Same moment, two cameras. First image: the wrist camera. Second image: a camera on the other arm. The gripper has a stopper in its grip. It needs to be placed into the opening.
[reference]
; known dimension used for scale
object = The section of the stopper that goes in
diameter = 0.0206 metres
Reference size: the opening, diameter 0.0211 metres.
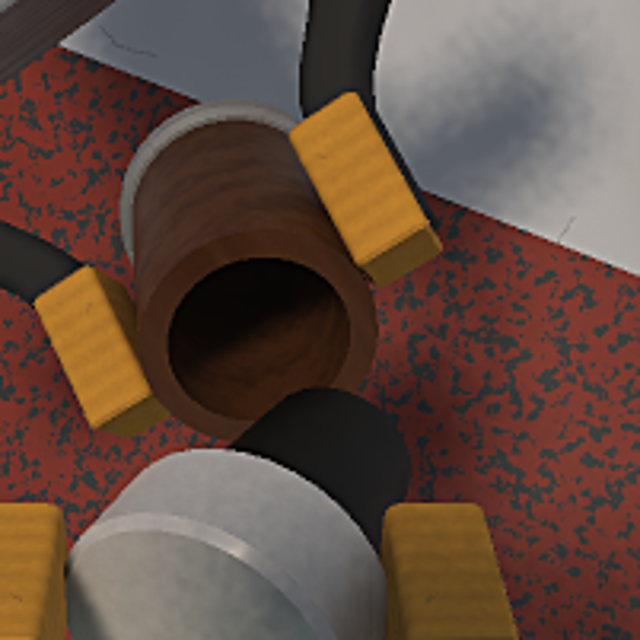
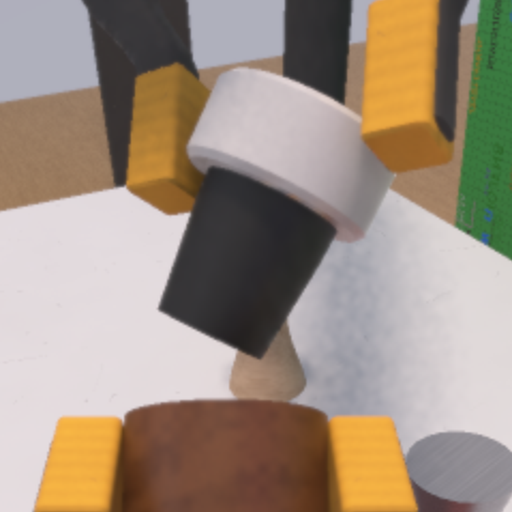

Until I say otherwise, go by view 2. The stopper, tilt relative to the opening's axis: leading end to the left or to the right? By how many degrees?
26° left

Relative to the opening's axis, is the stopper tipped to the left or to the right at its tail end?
right

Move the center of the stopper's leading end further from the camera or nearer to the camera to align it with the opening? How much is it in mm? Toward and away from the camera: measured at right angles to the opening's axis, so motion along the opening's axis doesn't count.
9 mm nearer

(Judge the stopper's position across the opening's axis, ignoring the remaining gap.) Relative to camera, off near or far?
Far

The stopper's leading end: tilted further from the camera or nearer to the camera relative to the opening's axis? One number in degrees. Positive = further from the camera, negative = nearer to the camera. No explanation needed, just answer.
18

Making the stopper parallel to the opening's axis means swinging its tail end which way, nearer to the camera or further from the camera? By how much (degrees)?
18° further

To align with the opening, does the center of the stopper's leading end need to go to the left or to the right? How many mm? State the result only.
2 mm right
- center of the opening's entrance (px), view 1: (259, 342)
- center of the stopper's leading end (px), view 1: (335, 457)
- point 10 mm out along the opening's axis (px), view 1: (269, 388)
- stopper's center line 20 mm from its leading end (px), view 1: (259, 563)
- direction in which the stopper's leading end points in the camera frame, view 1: [0.45, -0.57, 0.69]
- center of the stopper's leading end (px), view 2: (209, 334)
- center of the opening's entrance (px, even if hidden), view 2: (225, 418)
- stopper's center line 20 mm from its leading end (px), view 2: (268, 210)
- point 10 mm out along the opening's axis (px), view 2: (225, 347)
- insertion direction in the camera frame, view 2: [0.00, 0.99, -0.14]
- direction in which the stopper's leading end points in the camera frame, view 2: [-0.43, 0.89, 0.15]
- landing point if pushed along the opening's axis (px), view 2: (209, 429)
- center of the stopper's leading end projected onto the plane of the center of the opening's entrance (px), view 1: (316, 388)
